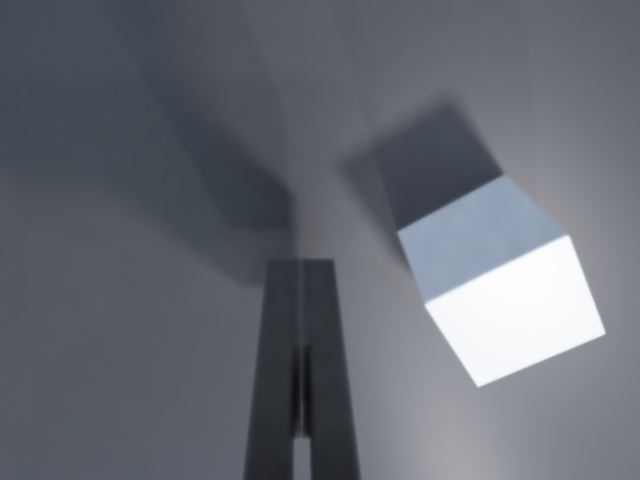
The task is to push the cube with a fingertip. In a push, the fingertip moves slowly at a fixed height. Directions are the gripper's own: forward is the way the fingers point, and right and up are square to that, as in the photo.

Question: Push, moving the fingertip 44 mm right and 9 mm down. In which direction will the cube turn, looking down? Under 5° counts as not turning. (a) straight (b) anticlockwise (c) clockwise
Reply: b

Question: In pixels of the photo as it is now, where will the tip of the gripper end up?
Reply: [509, 336]

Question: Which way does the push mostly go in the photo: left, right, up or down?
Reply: right

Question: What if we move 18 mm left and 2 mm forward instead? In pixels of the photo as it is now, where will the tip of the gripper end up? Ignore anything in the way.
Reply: [207, 300]

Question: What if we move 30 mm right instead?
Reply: [454, 302]
